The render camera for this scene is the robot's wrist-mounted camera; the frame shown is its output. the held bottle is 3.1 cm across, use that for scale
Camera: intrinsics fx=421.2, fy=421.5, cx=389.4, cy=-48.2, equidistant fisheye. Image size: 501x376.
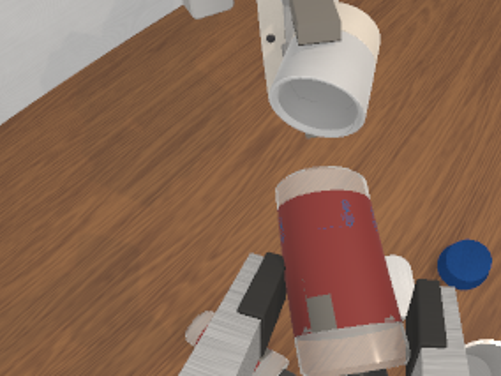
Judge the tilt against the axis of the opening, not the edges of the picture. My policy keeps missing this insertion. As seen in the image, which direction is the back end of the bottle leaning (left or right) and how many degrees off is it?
Right, 20 degrees
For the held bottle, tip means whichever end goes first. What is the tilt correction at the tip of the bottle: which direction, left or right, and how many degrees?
Right, 20°
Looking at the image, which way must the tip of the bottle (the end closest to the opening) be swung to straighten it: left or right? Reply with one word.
right
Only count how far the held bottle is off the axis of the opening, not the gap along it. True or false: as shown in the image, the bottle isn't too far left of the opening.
True
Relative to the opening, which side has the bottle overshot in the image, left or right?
Right
